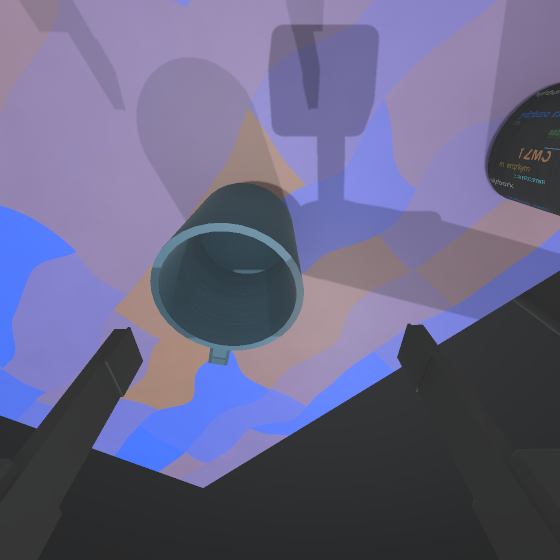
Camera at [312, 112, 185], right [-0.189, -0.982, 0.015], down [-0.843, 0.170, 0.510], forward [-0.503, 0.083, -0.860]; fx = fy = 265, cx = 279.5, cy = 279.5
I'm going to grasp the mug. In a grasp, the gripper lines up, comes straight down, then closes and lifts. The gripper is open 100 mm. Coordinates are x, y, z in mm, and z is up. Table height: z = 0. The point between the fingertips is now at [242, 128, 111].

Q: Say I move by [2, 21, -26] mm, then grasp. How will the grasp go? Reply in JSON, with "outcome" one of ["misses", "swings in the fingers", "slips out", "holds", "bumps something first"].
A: {"outcome": "misses"}
